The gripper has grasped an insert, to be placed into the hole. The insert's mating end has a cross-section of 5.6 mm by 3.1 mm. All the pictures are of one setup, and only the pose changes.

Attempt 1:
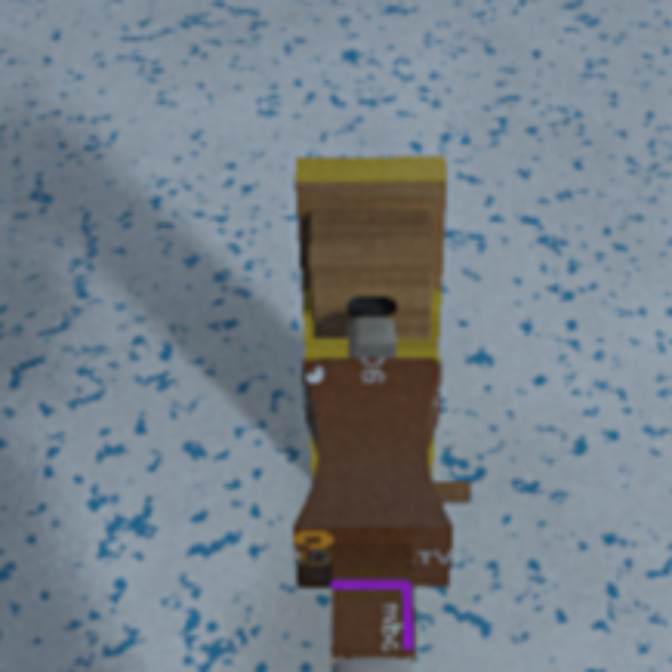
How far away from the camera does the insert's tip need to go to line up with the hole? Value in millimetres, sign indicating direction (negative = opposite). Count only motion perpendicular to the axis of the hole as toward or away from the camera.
0.0
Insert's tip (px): (371, 325)

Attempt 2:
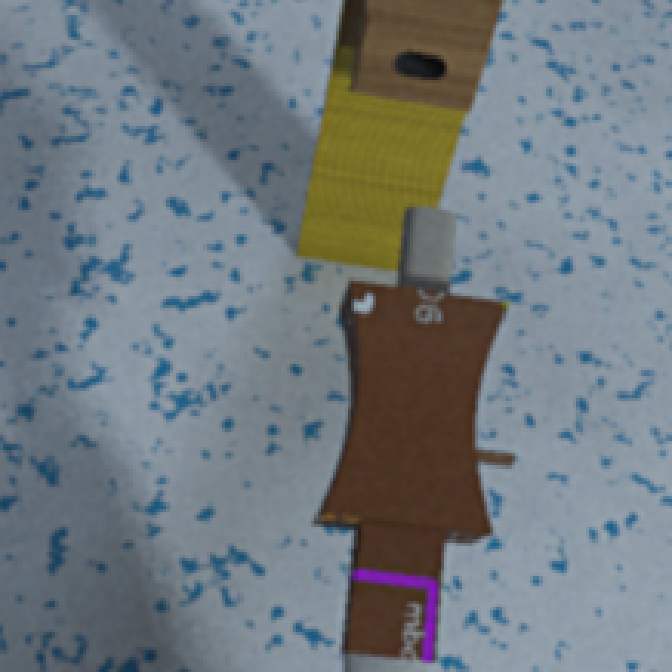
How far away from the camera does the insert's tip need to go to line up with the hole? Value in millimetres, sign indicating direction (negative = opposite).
0.2
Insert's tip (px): (430, 212)

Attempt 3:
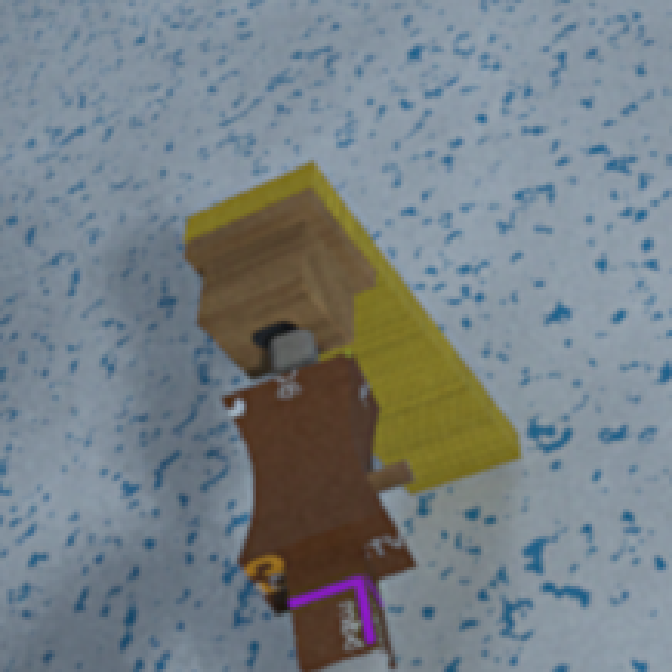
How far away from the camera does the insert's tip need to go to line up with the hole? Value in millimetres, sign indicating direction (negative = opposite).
0.3
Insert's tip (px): (291, 341)

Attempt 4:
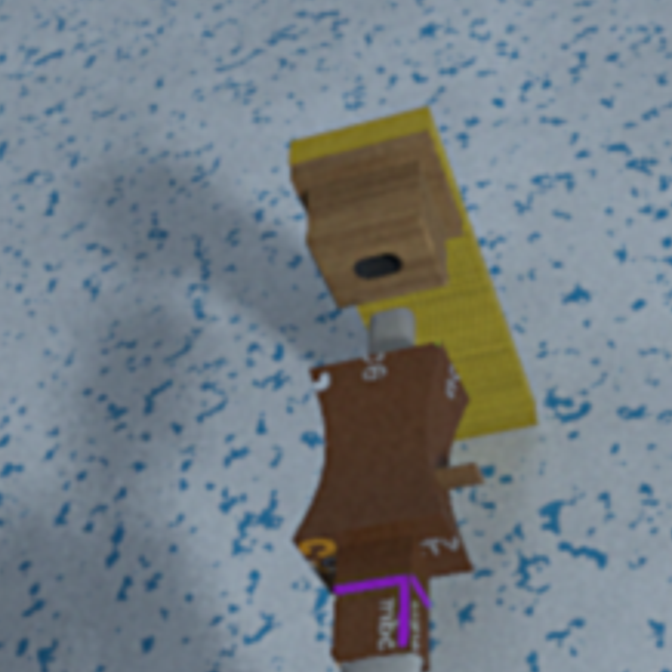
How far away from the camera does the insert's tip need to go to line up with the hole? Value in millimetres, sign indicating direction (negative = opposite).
-0.4
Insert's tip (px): (391, 318)

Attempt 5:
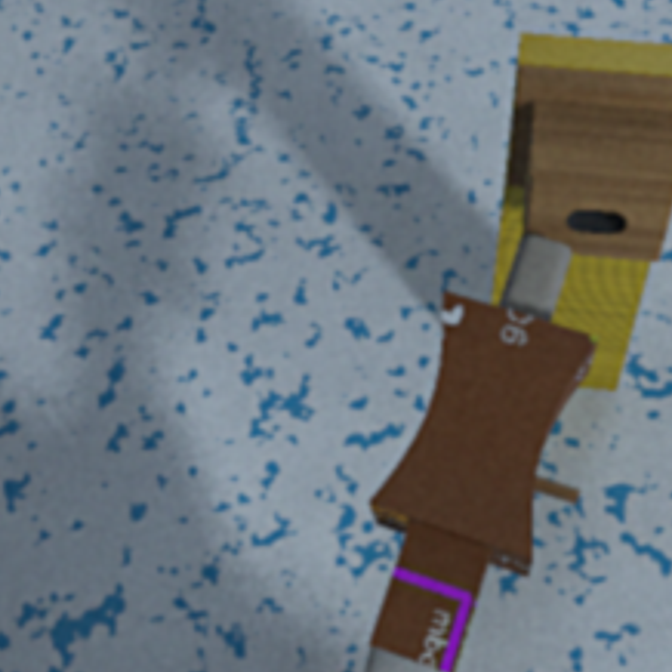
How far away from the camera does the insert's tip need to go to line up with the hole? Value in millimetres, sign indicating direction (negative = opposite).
-1.5
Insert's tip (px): (546, 245)

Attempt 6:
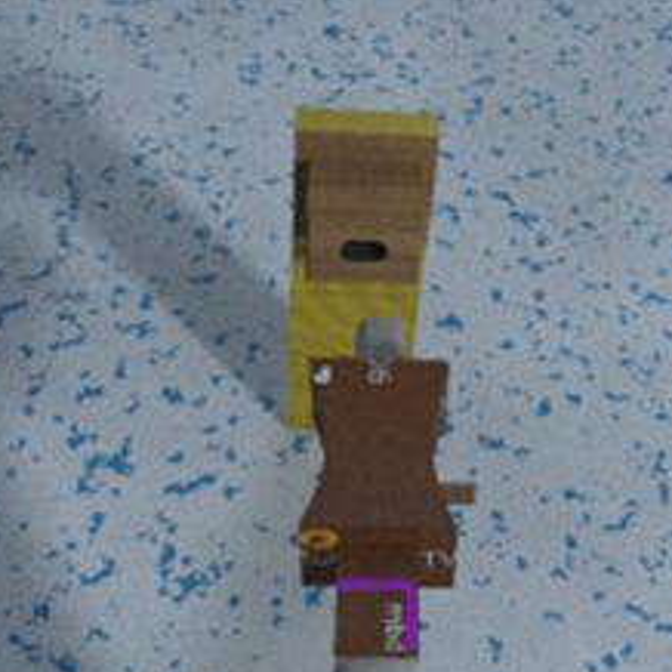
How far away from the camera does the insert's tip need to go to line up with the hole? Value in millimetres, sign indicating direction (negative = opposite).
-0.3
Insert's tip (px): (380, 326)

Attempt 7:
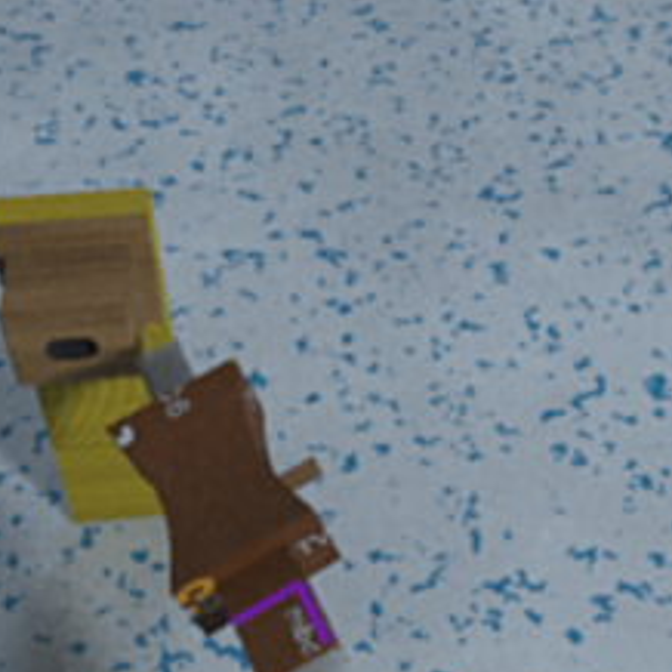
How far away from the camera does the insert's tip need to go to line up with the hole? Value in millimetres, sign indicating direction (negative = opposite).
2.2
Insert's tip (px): (158, 357)

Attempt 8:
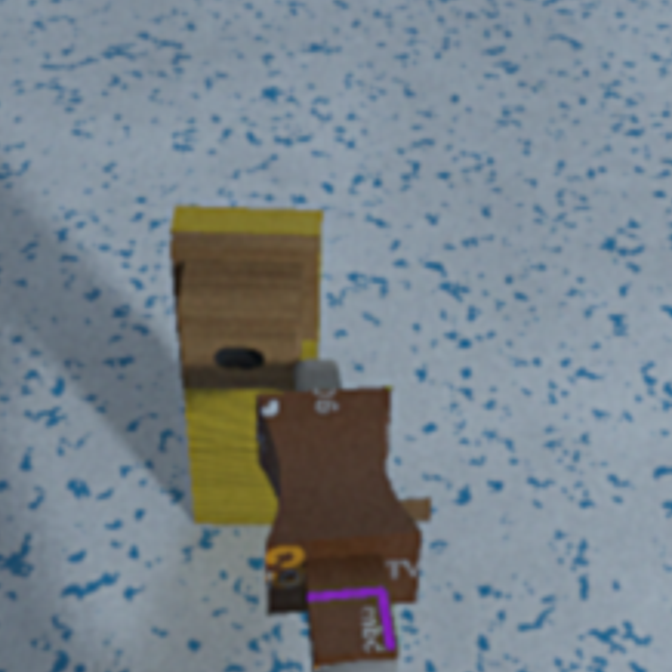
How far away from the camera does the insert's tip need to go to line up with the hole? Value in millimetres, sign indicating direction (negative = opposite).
-0.3
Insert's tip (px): (316, 368)
